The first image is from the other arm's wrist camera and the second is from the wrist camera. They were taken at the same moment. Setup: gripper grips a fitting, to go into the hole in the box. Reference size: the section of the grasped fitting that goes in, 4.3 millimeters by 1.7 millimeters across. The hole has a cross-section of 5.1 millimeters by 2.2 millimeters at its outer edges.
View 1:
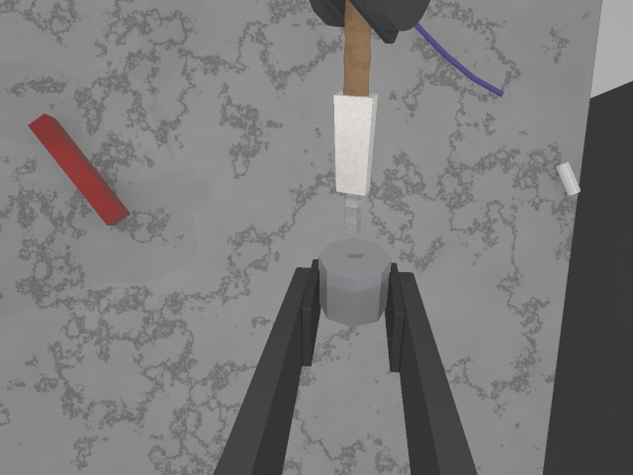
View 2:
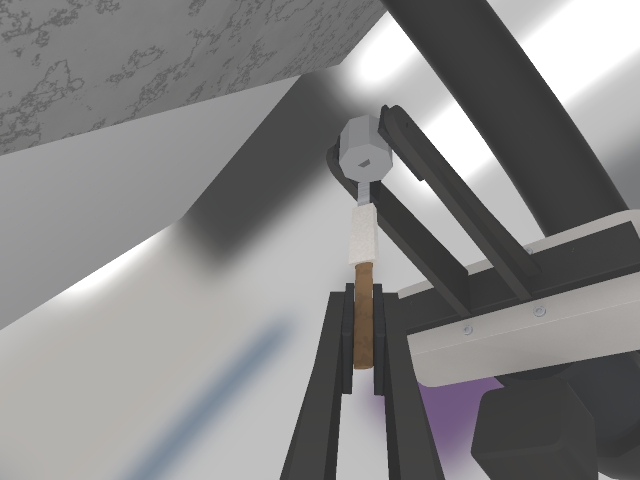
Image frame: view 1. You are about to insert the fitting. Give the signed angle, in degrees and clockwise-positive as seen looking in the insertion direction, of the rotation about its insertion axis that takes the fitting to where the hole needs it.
-17°
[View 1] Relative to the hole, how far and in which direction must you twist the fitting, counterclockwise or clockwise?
Twist it 17° counterclockwise.
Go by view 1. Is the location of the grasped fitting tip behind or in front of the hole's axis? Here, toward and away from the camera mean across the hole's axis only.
In front
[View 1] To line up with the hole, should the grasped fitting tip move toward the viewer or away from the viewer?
Away
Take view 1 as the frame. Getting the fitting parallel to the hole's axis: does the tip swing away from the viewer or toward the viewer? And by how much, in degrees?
0°
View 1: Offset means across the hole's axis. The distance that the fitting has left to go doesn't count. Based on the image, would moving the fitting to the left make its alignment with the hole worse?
Yes
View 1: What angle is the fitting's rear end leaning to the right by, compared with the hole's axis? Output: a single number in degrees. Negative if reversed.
0
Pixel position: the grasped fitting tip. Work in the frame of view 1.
[351, 232]
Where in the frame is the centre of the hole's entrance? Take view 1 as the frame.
[354, 255]
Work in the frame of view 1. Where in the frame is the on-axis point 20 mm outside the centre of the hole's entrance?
[357, 186]
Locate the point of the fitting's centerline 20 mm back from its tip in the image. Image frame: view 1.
[353, 157]
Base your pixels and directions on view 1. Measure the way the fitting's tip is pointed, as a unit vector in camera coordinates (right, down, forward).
[0.01, 0.86, 0.52]
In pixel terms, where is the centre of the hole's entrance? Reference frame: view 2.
[365, 163]
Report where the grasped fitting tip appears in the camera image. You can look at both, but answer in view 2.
[364, 183]
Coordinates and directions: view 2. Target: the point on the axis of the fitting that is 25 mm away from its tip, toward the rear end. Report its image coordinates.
[364, 240]
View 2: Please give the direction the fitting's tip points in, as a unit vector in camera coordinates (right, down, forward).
[0.07, -0.81, 0.59]
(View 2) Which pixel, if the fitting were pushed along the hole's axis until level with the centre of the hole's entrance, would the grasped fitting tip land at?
[364, 167]
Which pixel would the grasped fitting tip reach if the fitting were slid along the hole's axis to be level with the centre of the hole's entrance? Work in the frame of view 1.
[350, 258]
